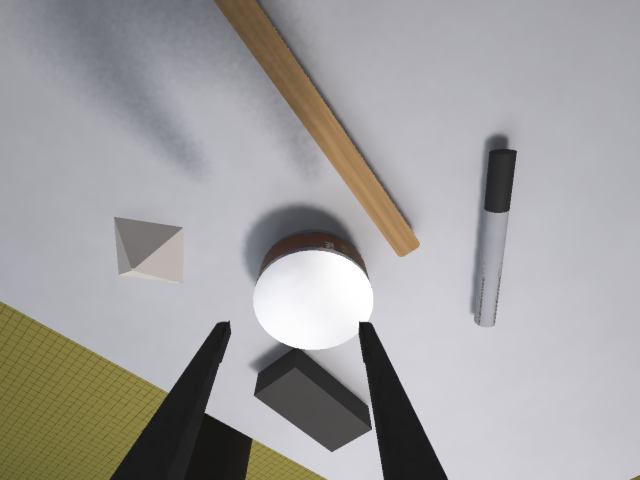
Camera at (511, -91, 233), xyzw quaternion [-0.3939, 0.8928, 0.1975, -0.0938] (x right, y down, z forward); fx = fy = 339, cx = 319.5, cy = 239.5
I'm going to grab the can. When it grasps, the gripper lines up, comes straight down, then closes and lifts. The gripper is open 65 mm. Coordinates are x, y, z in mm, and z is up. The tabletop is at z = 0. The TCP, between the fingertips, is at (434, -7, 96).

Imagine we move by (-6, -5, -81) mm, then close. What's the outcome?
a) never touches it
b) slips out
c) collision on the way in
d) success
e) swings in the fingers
c
